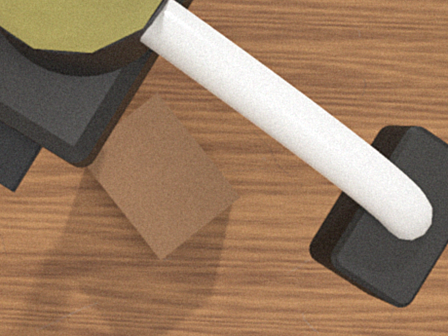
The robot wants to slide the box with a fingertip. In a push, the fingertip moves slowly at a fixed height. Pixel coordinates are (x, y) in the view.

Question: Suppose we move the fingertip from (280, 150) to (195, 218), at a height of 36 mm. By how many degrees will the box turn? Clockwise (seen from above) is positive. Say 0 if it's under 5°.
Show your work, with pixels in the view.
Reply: In the view, it goes mostly left.
The center of mass is at (159, 179).
The push's line passes below the center of mass.
Pushing left, below the center of mass, turns it clockwise.
Answer: 38
